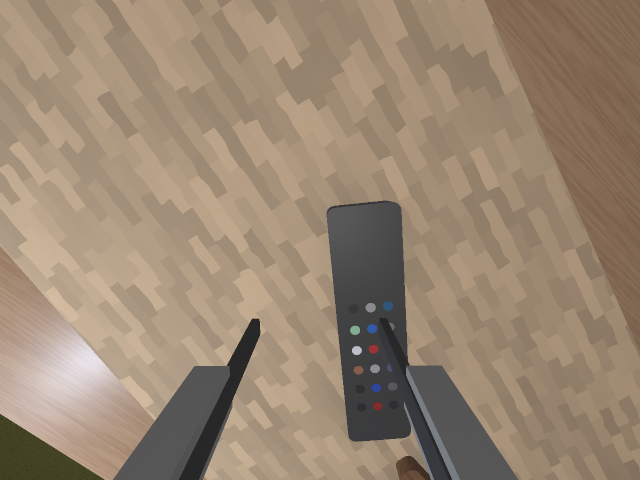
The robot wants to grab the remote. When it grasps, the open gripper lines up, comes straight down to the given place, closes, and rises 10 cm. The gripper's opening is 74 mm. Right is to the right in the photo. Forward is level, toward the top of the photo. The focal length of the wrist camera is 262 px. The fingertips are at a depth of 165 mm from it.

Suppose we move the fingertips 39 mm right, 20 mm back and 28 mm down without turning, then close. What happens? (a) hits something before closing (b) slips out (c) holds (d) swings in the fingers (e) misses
c
